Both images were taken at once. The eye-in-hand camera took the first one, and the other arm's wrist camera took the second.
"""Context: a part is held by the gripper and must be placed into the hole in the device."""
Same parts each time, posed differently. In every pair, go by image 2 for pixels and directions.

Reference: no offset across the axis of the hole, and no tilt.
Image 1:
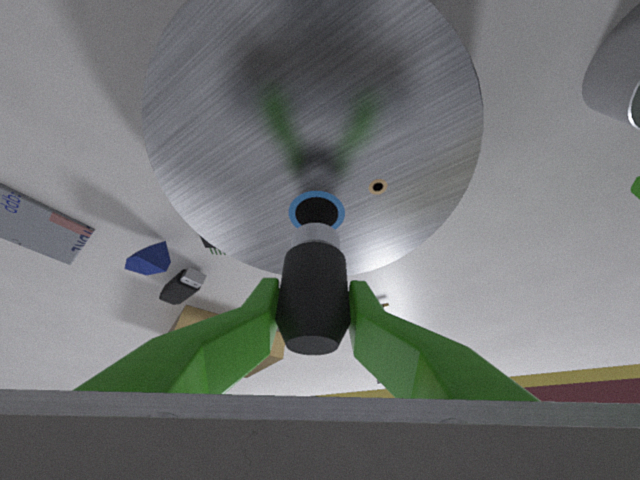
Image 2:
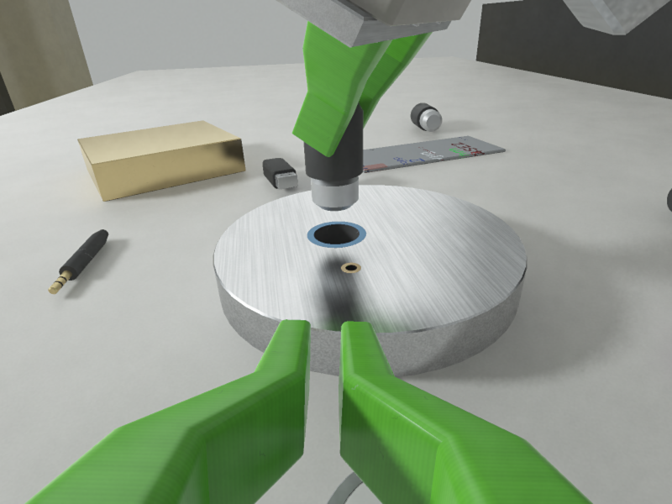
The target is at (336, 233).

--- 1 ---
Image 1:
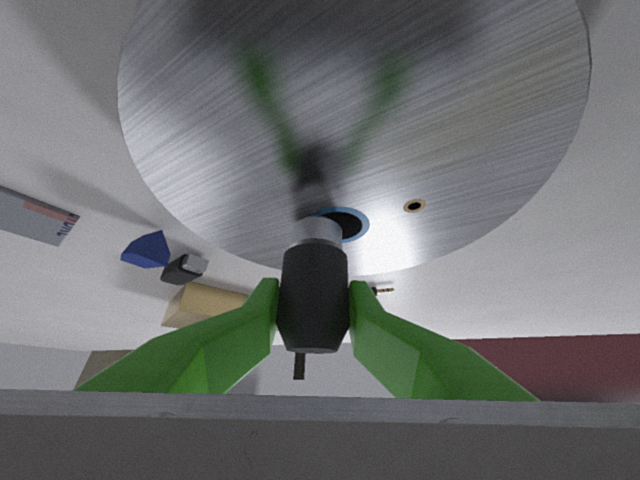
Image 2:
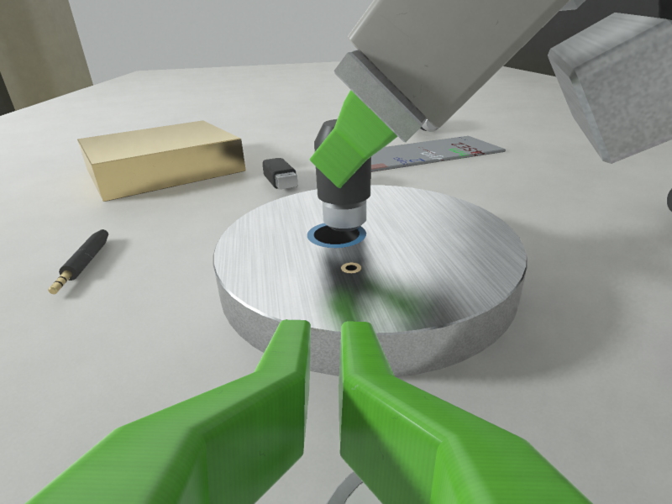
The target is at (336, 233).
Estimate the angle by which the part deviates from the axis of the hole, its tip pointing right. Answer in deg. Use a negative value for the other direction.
0.3
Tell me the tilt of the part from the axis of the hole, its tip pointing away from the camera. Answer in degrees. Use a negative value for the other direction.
0.1
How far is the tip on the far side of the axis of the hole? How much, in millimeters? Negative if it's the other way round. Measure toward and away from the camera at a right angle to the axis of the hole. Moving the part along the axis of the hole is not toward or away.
7.1

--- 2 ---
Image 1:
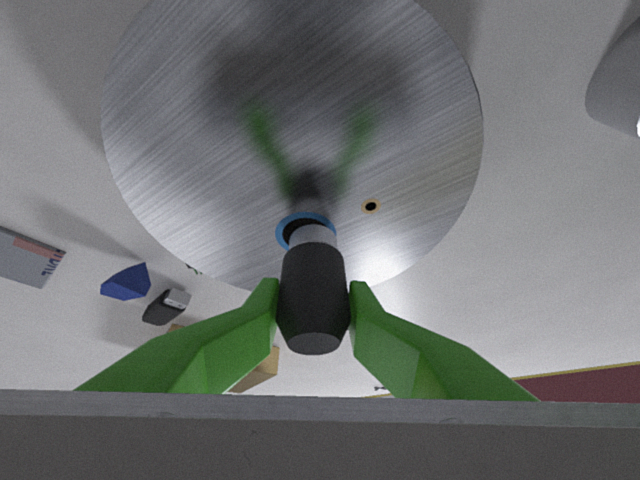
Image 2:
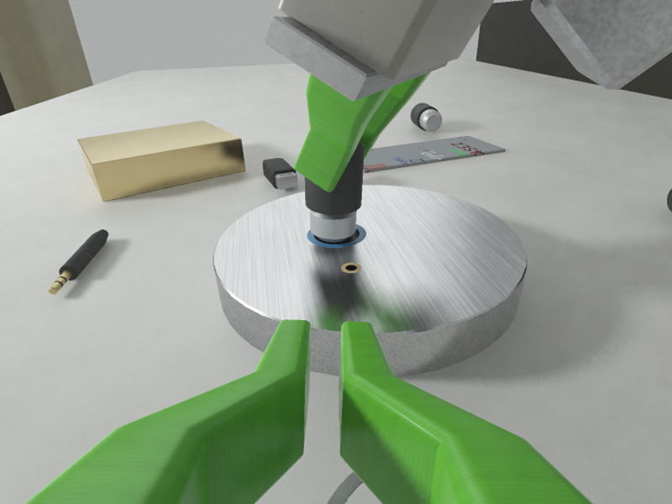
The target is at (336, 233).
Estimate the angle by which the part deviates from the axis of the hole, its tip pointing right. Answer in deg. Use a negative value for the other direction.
-2.8
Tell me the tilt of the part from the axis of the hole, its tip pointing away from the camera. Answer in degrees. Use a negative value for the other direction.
1.0
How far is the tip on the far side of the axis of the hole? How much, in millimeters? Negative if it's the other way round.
-2.7

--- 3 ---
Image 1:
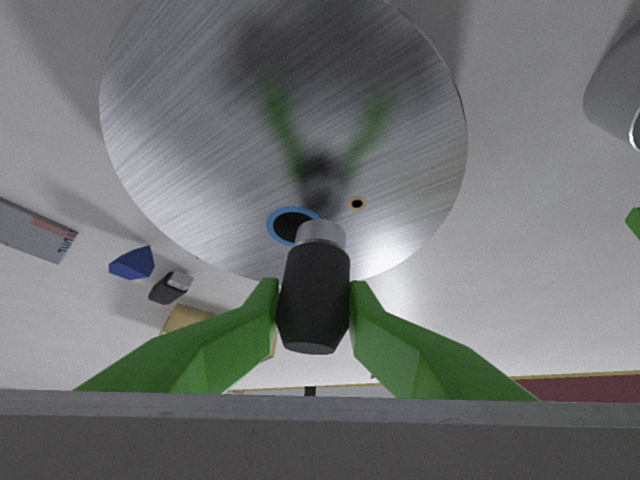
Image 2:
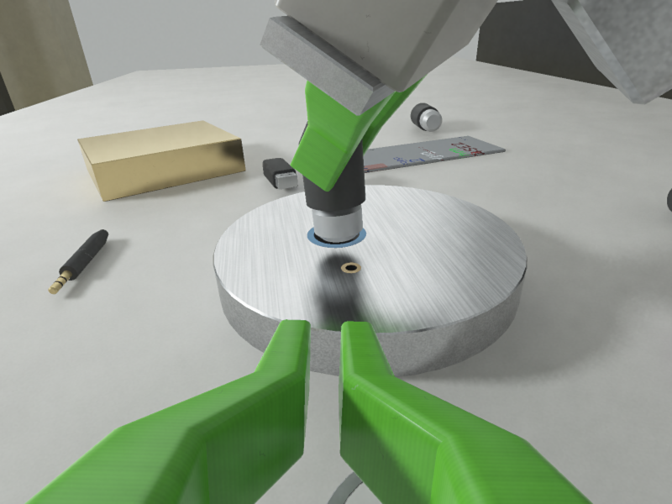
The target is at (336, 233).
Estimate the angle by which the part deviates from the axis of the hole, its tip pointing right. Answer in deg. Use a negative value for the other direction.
3.2
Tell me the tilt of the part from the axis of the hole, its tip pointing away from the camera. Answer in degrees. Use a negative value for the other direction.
-4.1
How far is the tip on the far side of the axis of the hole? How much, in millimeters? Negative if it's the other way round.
-12.6

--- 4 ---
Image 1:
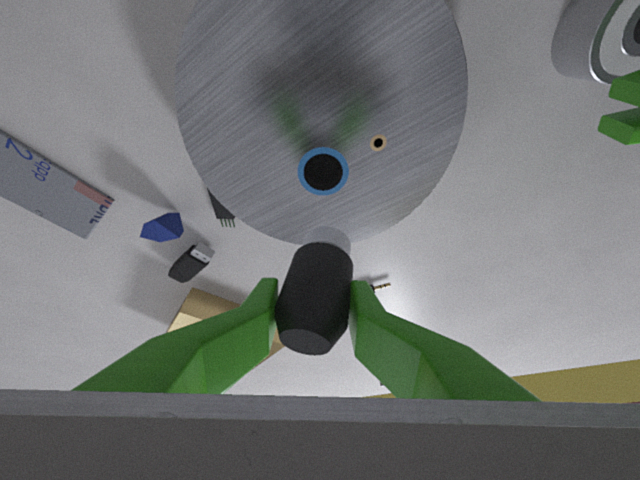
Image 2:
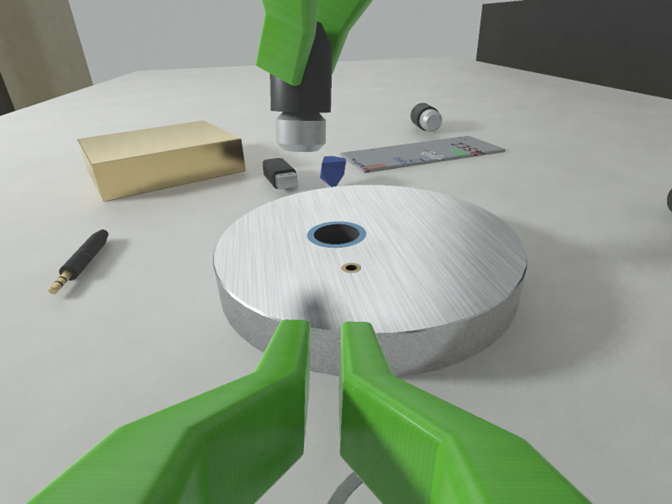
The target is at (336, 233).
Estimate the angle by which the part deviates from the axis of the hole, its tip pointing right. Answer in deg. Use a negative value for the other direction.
-3.9
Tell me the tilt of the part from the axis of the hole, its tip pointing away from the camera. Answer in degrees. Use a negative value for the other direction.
-8.8
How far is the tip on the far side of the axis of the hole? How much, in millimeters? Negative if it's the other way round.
2.8
